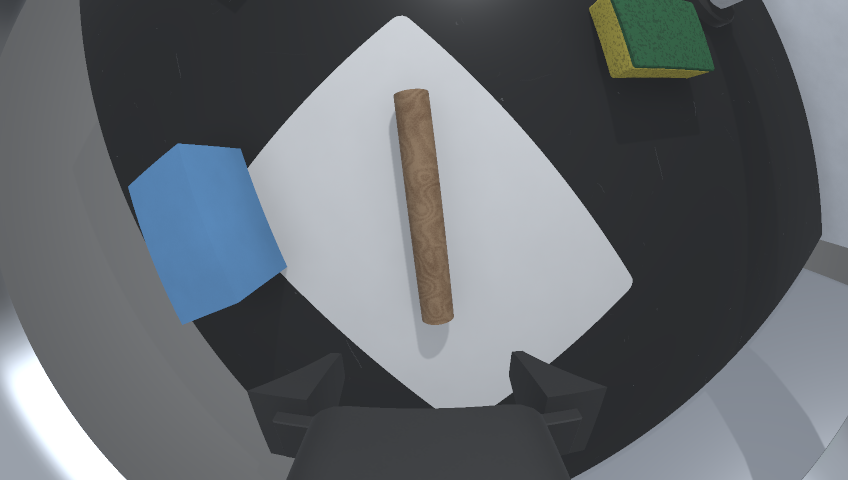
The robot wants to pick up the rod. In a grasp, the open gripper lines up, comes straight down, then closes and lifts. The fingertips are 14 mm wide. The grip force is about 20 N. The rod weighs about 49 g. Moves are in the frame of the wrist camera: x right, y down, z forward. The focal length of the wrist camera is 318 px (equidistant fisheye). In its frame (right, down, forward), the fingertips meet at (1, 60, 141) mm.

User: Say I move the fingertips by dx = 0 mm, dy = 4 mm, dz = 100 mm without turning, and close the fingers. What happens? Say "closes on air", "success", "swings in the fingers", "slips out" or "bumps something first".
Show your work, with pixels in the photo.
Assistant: Open fingertips: (375, 321) and (477, 320)
Their height above the table: 12 mm
Way in: clear.
The fingers overlap it by 12 mm from their tips.
Width at the pads: 24 mm
Once gripped, the pads press on it head-on.
Weight: about 49 g
Center of mass: (425, 209), 83 mm horizontally from the middle of where it's gripped
The pads can hold that.
Answer: success
